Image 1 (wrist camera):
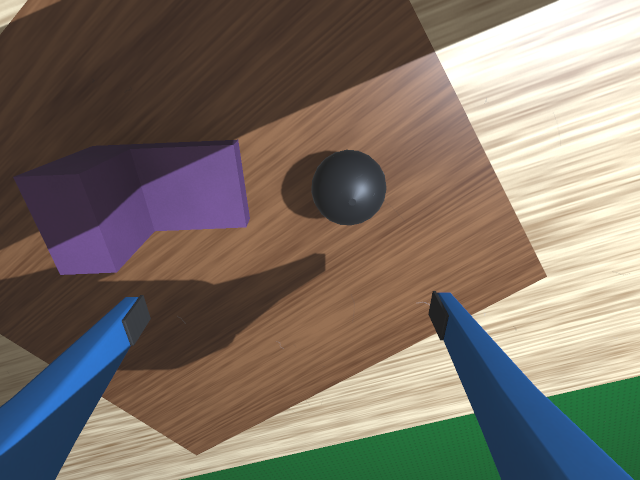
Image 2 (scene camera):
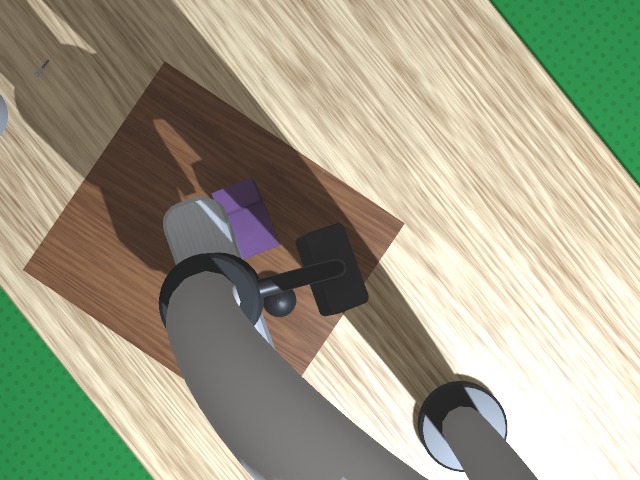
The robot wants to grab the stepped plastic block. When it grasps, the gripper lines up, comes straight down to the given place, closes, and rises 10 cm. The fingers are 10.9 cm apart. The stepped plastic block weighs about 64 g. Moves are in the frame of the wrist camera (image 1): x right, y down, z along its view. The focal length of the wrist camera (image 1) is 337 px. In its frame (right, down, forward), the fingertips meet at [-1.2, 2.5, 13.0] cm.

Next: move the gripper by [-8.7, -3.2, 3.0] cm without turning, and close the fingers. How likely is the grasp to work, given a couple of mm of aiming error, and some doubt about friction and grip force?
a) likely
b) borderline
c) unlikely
a

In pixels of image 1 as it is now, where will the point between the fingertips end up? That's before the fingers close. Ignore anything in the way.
[112, 225]
